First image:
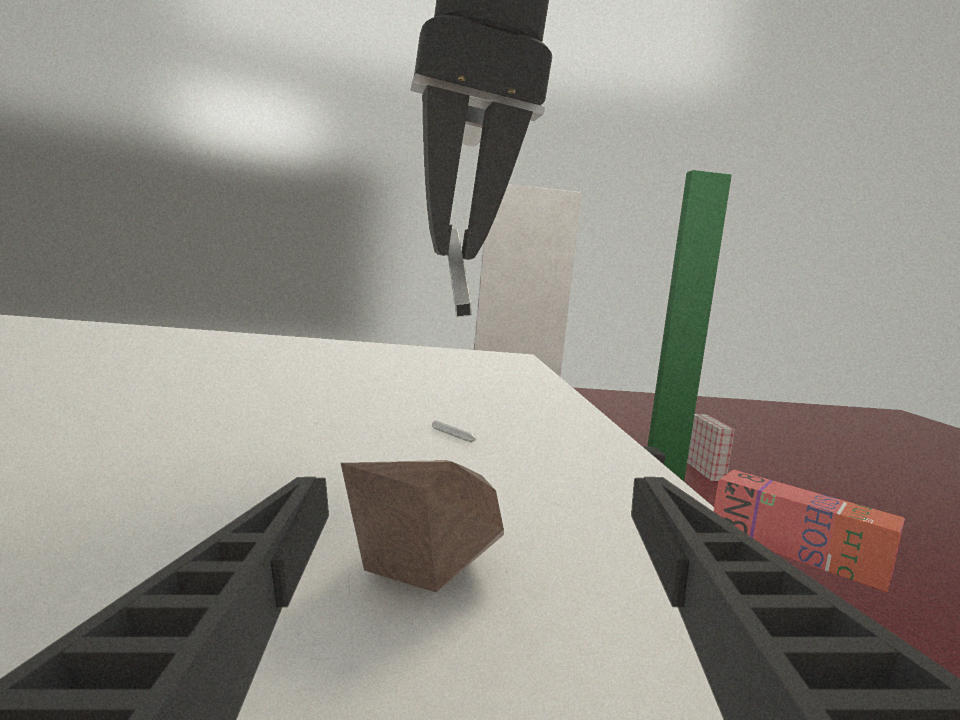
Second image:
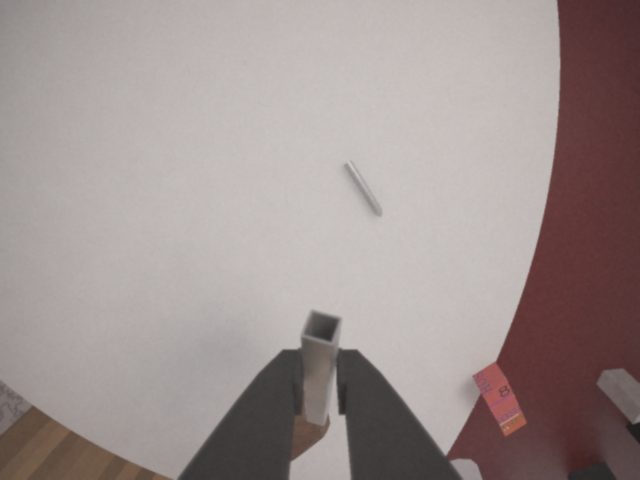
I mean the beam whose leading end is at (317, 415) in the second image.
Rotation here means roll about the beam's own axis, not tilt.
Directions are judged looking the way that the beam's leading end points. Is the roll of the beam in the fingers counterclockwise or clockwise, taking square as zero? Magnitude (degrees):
clockwise, 18°
